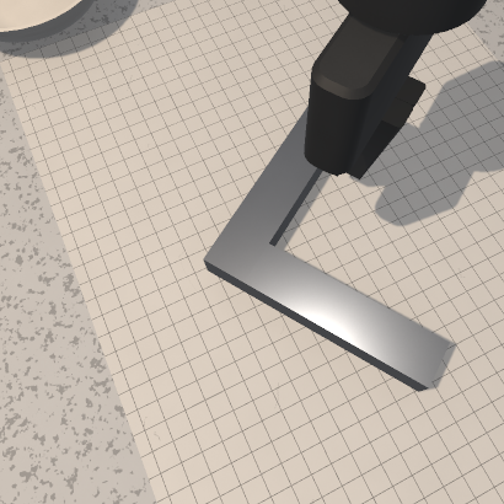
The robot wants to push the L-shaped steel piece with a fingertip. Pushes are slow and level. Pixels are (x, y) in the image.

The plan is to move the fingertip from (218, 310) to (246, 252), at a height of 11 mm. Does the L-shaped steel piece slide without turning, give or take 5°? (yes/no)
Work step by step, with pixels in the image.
In the image, it goes mostly up.
The center of mass is at (310, 232).
The push's line passes left of the center of mass.
Pushing up, left of the center of mass, turns it clockwise.
Answer: no
